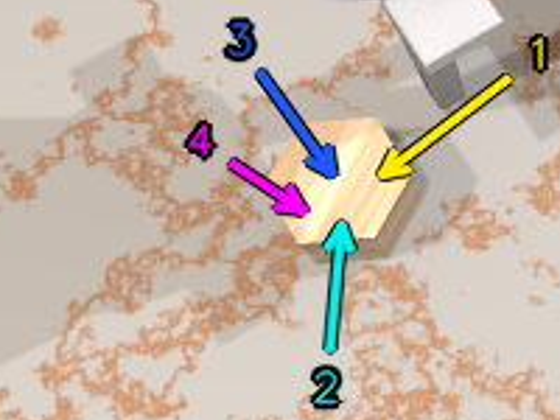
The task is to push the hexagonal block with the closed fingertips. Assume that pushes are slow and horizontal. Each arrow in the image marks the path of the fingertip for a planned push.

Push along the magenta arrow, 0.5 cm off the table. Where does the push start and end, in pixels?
From (232, 163) to (302, 210)

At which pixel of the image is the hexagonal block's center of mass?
(345, 191)

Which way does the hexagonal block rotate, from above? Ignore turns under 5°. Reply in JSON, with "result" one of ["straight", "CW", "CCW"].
{"result": "CCW"}
